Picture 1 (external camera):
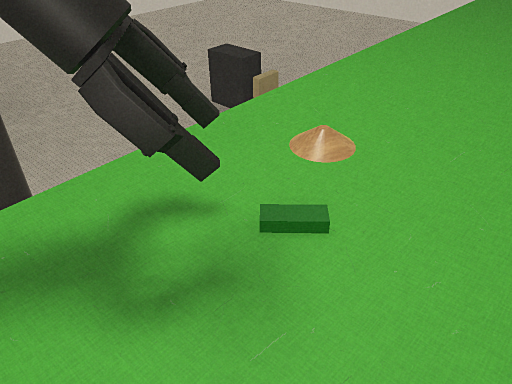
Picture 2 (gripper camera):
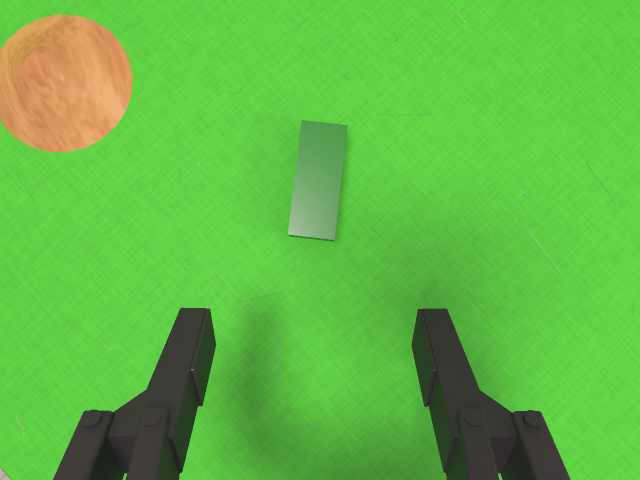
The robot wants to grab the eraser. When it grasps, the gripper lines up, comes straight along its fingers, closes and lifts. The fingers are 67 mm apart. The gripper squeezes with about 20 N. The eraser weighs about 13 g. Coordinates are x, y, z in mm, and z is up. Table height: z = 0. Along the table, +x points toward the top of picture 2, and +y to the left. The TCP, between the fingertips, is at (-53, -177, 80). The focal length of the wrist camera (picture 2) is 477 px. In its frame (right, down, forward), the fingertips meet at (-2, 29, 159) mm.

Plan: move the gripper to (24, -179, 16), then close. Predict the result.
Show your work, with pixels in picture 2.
Open fingertips: (249, 148) and (388, 149)
Their height above the table: 16 mm
Way in: clear.
The fingers overlap it by 3 mm from their tips.
Width at the pads: 22 mm
Once gripped, the pads press on it about 10° from head-on.
Weight: about 13 g
Center of mass: (317, 181)
The pads can hold that.
Answer: It's held firmly, and lifts cleanly.
